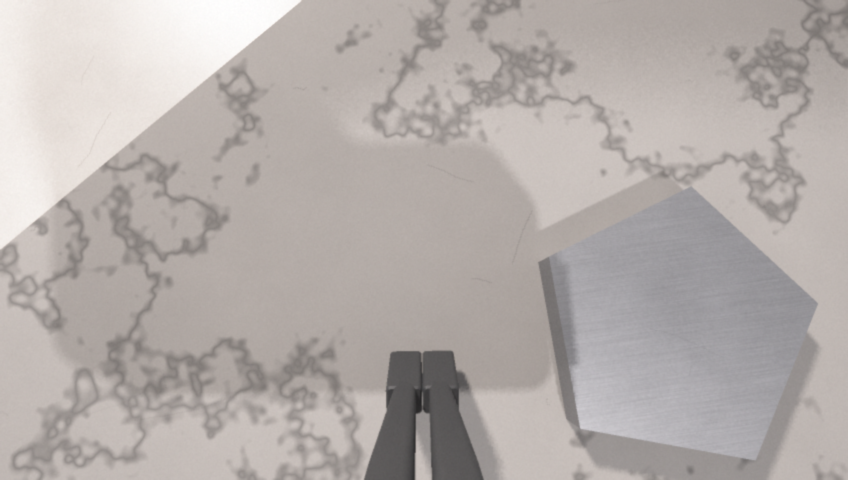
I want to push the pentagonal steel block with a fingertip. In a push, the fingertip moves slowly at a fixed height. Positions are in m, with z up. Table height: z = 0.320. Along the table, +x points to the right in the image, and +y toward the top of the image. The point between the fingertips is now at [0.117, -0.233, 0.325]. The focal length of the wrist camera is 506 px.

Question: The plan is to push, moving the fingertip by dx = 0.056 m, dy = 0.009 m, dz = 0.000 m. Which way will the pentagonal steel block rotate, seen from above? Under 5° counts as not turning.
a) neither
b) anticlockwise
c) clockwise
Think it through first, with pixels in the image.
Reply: The push goes from [422, 362] to [621, 330].
In the image, it goes mostly right.
The center of mass is at [667, 323].
The push's line passes through the center of mass.
Pushing right, through the center of mass, slides it with almost no turn.
Answer: a
